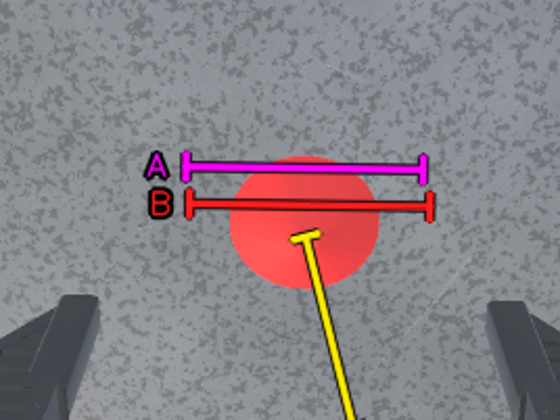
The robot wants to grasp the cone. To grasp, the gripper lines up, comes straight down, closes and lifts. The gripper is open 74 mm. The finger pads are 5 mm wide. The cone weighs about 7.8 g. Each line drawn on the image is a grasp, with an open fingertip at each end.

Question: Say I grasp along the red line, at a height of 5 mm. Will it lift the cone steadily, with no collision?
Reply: No.
